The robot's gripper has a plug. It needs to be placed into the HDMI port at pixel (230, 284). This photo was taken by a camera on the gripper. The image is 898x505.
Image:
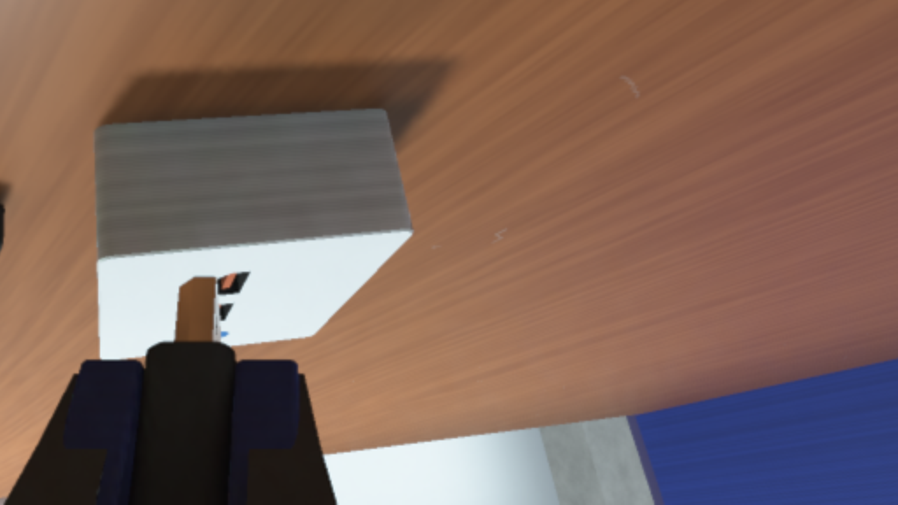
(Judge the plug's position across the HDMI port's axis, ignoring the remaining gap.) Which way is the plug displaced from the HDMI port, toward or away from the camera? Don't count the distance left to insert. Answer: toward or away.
toward
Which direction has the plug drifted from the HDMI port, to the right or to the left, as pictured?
It has drifted to the left.
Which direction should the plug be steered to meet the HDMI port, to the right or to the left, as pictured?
It should be steered to the right.
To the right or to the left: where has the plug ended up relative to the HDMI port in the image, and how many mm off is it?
To the left, 4.4 mm
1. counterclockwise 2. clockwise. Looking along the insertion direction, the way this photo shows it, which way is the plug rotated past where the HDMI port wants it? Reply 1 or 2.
1
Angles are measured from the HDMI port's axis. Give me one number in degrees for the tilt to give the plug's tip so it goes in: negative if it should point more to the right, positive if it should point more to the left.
+8°
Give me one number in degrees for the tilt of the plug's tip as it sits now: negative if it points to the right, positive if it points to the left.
-8°
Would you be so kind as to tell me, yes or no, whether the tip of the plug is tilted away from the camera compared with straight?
Yes
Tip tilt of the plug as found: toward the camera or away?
As found, the tip is tilted 17° away from the camera.
